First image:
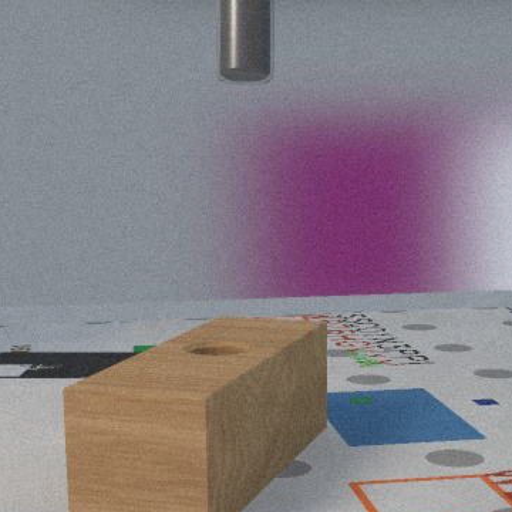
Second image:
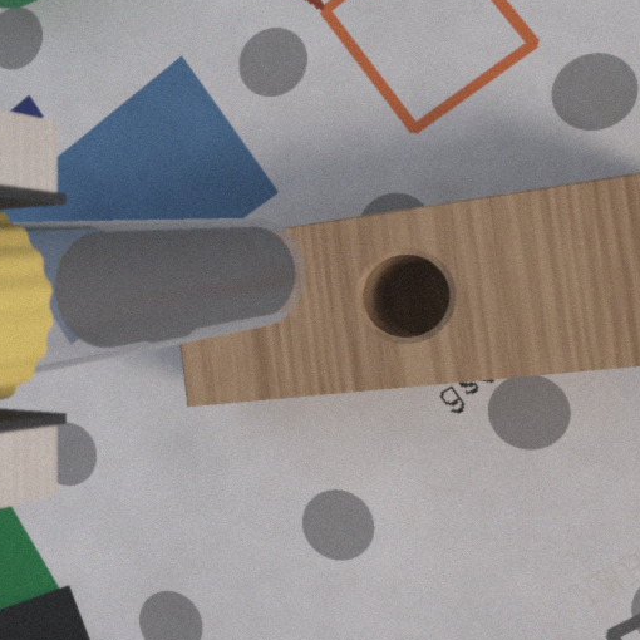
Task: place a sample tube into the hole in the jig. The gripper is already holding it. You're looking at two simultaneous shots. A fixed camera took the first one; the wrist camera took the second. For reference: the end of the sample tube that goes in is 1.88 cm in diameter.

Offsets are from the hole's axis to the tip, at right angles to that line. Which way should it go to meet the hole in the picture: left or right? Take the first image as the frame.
Left
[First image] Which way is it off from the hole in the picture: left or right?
Right
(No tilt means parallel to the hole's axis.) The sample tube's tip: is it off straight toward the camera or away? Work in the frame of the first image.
Toward, by 12°.
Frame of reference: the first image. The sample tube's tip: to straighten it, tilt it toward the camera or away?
Away, by 12°.
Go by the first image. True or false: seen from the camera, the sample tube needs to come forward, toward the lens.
True
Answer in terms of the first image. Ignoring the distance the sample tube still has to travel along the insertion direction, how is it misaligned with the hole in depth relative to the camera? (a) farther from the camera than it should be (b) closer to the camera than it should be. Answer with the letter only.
a
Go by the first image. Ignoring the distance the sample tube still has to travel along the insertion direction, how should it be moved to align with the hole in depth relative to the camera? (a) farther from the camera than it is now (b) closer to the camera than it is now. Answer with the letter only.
b
